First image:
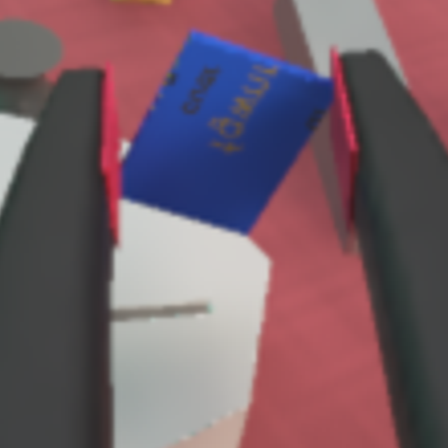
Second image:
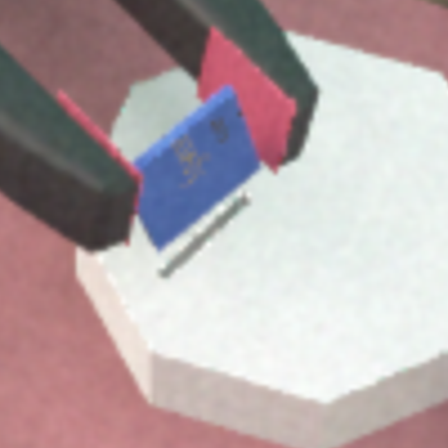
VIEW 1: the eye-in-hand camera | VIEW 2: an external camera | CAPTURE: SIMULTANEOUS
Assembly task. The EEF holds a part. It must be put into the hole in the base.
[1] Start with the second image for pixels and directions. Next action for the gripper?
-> Swing the part's tail end 11° right and 13° farther from the camera, pivoting on its lower end. Turn it 11° counterclockwise, as seen from its tail end. Shift the part 7 mm farther from the camera. Then push it straight in.
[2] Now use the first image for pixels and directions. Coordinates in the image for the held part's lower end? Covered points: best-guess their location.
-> [178, 213]
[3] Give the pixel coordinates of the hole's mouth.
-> [139, 312]
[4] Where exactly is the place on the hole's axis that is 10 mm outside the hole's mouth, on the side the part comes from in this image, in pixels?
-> [146, 271]
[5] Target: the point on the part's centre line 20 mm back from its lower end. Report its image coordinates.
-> [231, 120]
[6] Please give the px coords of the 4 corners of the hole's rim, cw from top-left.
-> [66, 312], [208, 300], [212, 311], [68, 323]
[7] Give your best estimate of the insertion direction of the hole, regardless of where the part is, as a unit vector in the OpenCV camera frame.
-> [-0.22, 0.79, 0.57]
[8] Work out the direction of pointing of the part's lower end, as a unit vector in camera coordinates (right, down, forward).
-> [-0.48, 0.76, 0.44]
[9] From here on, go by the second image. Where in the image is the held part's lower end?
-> [207, 207]
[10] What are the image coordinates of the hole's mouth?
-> [205, 234]
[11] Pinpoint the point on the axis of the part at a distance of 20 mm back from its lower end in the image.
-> [188, 161]
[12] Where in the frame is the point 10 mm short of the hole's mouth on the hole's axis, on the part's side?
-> [206, 203]
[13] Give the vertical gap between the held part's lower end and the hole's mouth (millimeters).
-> 18
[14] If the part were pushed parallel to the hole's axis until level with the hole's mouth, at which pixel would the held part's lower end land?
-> [204, 264]
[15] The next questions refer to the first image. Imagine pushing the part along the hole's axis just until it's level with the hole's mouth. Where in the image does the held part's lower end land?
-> [164, 290]
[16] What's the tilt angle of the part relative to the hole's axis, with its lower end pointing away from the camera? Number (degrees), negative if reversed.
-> -5
